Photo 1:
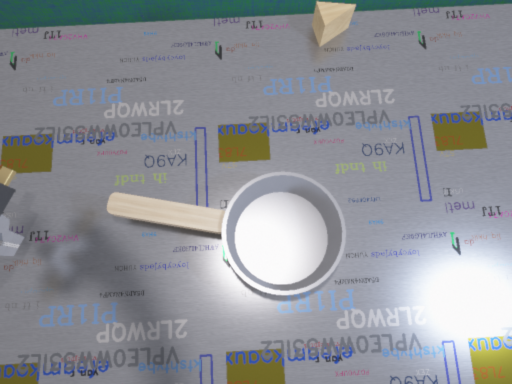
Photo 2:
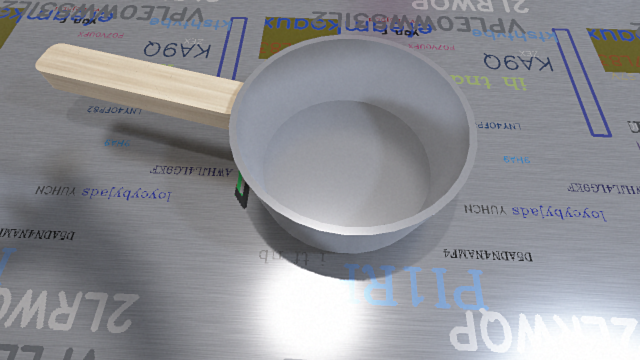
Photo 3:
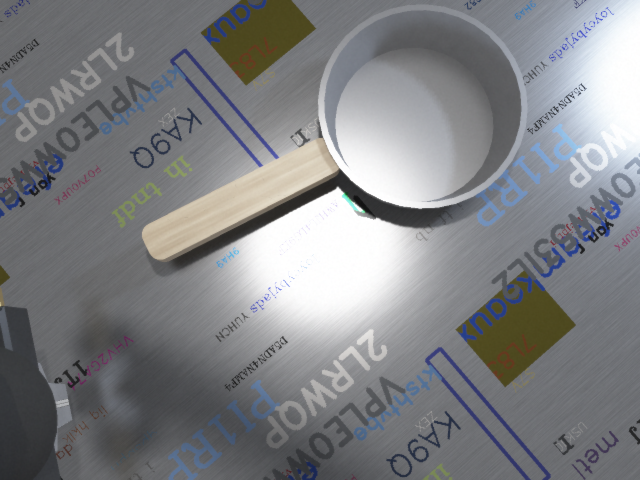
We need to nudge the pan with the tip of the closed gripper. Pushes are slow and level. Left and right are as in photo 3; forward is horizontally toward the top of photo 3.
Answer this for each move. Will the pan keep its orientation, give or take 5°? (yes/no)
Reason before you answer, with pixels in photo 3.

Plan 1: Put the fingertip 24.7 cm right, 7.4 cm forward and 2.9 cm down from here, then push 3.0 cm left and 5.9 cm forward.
Center of mass: (402, 125)
Path: (481, 277) to (430, 181)
The line of the push goes through the center of mass.
That leaves almost no lever to turn it.
Answer: yes
